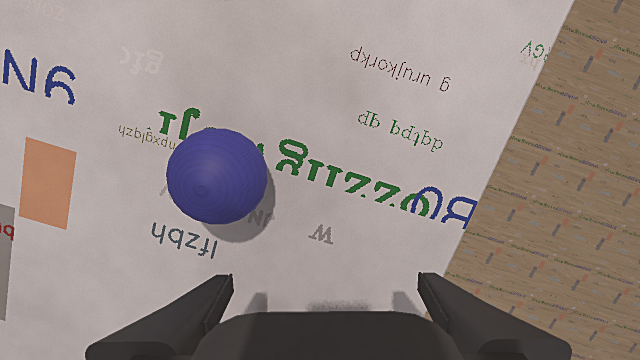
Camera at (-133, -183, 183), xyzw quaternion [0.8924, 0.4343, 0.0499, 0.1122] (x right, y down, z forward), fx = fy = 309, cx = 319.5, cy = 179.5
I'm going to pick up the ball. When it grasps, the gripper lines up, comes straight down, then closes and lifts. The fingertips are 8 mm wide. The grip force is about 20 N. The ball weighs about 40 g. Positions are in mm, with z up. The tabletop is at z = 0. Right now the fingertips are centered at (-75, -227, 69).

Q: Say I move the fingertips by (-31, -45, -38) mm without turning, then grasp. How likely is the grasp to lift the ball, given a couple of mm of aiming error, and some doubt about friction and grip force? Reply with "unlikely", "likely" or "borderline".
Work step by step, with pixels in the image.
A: Open fingertips: (152, 247) and (293, 246)
Their height above the table: 31 mm
Way in: clear.
Between the pads: nothing. They close 9 mm to the side of it.
Answer: unlikely

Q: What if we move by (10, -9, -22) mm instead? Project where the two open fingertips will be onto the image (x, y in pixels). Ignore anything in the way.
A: (245, 281) and (399, 280)
